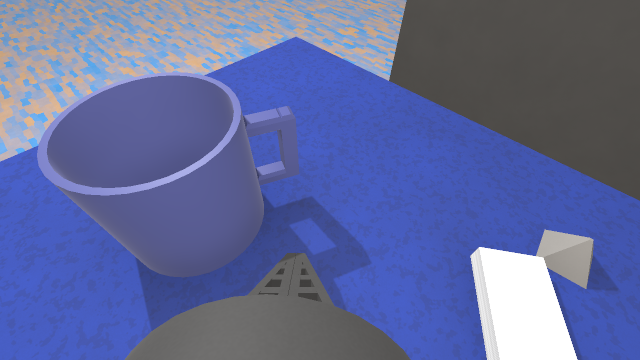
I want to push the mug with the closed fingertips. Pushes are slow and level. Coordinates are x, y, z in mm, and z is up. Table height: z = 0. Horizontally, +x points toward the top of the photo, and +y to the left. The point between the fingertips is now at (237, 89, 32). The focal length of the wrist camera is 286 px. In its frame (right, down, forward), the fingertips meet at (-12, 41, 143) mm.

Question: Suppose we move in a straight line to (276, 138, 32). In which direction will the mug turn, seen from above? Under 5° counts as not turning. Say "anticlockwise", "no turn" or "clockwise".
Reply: no turn
